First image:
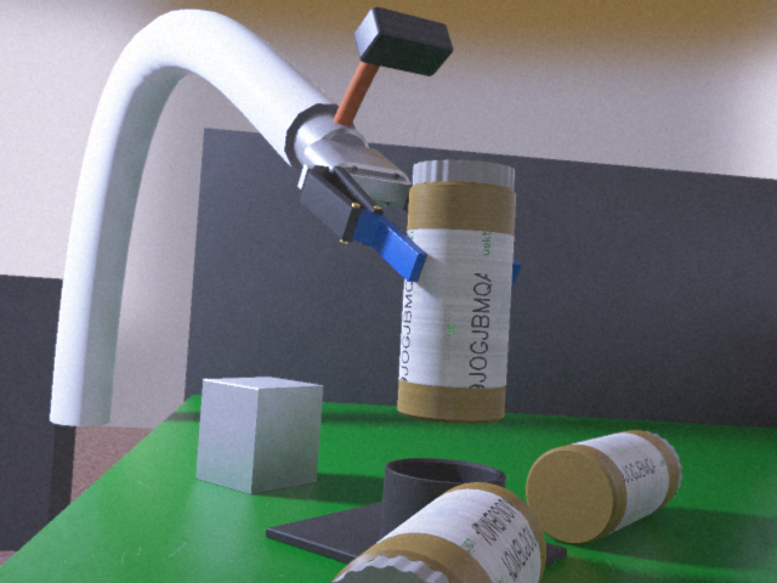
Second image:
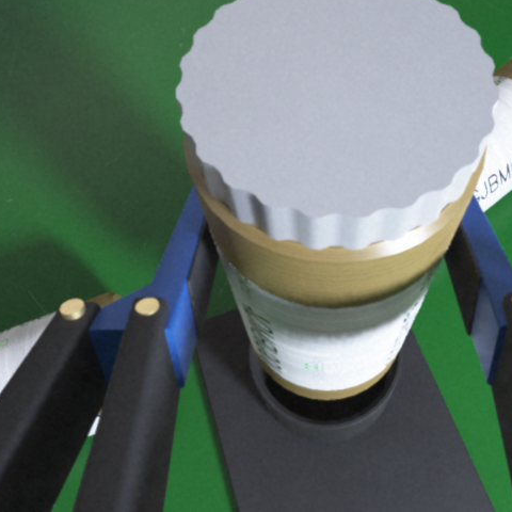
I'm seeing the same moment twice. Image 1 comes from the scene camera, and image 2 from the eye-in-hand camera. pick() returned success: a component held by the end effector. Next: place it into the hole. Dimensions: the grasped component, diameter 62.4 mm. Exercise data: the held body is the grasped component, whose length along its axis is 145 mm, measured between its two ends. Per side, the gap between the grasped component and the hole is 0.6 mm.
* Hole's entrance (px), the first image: [445, 469]
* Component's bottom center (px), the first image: [450, 415]
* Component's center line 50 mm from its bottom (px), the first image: [455, 330]
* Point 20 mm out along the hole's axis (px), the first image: [447, 435]
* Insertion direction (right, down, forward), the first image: [-0.07, 1.00, -0.01]
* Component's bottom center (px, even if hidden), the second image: [325, 322]
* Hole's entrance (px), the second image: [325, 348]
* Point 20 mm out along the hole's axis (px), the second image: [325, 335]
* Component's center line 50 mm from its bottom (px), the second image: [327, 276]
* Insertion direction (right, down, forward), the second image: [0.03, 0.47, 0.88]
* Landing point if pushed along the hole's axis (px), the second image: [325, 344]
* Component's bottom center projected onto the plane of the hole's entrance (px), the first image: [446, 470]
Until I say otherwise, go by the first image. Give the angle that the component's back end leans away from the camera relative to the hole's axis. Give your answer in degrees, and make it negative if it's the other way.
-1
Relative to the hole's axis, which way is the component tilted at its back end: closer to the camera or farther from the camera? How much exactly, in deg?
Closer, 1°
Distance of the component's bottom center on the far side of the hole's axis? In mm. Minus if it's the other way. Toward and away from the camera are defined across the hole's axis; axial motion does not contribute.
-1.5
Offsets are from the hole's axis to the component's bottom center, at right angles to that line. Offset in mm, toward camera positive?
1.5 mm
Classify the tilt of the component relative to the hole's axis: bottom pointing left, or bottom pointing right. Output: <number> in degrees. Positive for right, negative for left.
1
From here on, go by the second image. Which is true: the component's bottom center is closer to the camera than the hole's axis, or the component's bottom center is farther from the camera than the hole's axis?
Farther
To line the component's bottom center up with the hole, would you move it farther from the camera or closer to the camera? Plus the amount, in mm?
Closer, 1.7 mm
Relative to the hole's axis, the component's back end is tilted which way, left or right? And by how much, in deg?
Right, 1°
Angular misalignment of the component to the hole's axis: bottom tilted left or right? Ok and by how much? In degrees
Left, 1°
